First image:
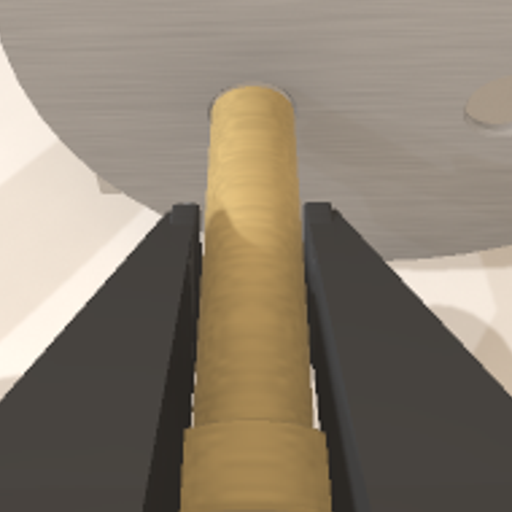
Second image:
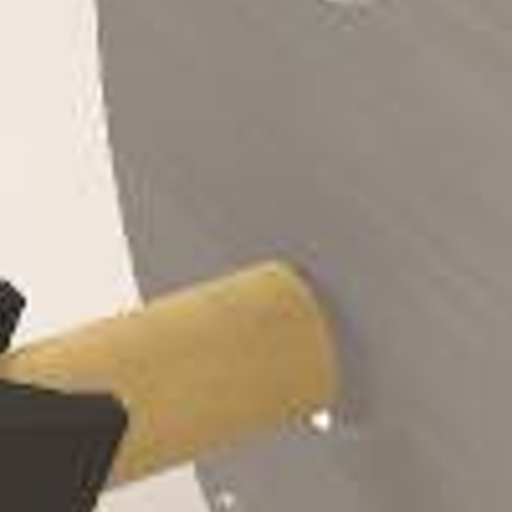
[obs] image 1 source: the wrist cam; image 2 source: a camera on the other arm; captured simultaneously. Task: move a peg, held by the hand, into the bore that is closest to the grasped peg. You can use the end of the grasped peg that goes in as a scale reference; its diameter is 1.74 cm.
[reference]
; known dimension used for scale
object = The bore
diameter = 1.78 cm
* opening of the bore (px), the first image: (252, 113)
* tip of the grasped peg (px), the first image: (252, 115)
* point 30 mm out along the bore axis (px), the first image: (255, 239)
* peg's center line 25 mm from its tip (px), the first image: (252, 221)
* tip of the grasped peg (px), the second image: (293, 337)
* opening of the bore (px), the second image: (320, 354)
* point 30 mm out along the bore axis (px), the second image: (82, 442)
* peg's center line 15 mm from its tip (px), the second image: (174, 380)
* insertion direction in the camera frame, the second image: [0.89, -0.27, 0.37]
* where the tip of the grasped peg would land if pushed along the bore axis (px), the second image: (321, 327)
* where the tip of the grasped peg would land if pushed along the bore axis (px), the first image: (252, 102)
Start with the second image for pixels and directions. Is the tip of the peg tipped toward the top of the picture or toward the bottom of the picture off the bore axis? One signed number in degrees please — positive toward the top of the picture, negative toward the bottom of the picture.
0
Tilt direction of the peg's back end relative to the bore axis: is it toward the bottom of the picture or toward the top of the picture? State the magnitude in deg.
0 degrees
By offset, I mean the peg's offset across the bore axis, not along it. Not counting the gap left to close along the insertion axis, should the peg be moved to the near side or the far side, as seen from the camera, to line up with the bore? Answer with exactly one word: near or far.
far
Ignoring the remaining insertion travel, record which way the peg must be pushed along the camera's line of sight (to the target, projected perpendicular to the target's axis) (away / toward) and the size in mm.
Away, 3 mm
